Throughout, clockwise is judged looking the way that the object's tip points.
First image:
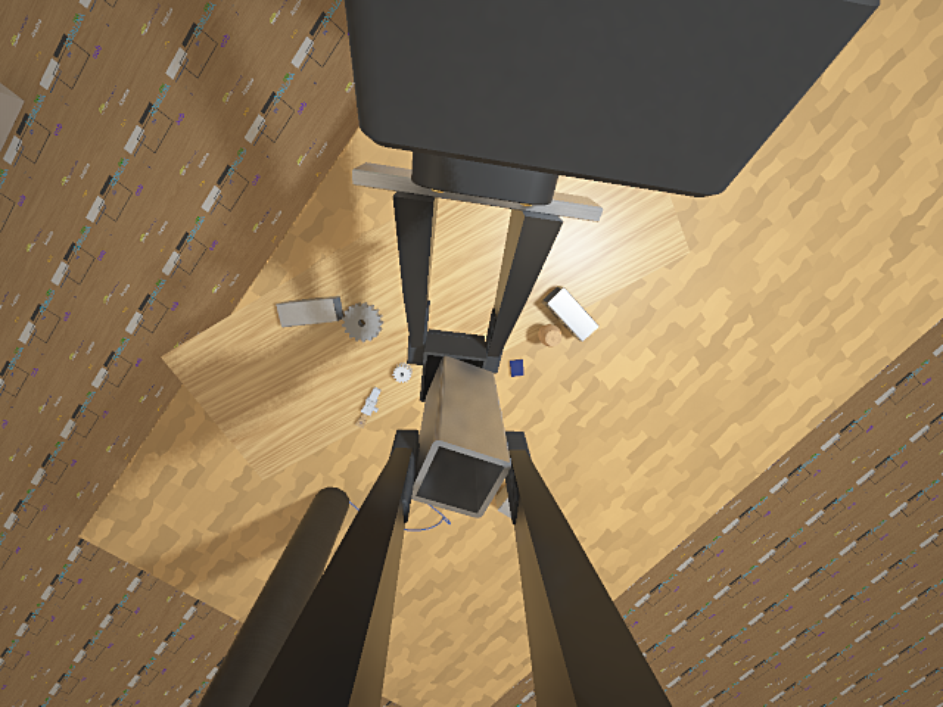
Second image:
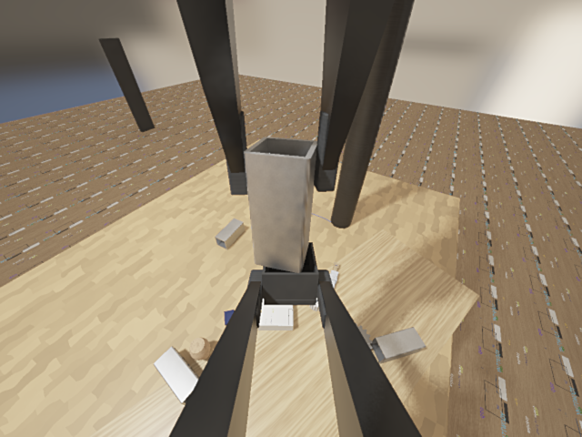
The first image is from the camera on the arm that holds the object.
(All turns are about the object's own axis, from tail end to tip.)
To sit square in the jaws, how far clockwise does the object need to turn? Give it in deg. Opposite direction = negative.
-20.4
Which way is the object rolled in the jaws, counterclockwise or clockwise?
Clockwise
